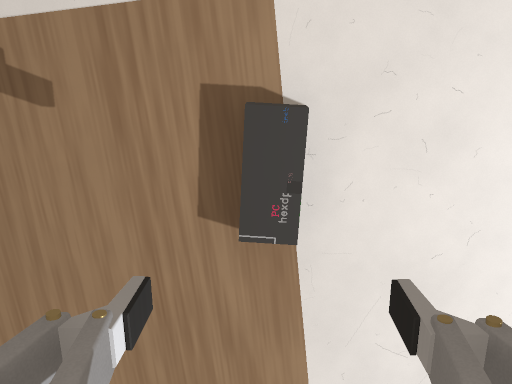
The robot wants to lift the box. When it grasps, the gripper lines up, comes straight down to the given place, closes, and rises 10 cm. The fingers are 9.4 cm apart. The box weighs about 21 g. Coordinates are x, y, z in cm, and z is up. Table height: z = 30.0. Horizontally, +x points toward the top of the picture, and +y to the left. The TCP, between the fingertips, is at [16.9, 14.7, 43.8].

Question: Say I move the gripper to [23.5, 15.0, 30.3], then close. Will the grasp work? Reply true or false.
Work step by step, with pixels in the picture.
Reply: Open fingertips: [196, 103] and [337, 103]
Their height above the table: 0.3 cm
Way in: clear.
The fingers overlap it by 2.1 cm from their tips.
Width at the pads: 3.9 cm
Once gripped, the pads press on it head-on.
Weight: about 21 g
Center of mass: [272, 173], 4.4 cm horizontally from the middle of where it's gripped
The pads can hold that.
Answer: true

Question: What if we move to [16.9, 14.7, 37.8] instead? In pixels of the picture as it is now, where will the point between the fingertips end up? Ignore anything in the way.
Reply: [269, 237]

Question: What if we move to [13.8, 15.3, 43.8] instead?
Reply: [254, 360]
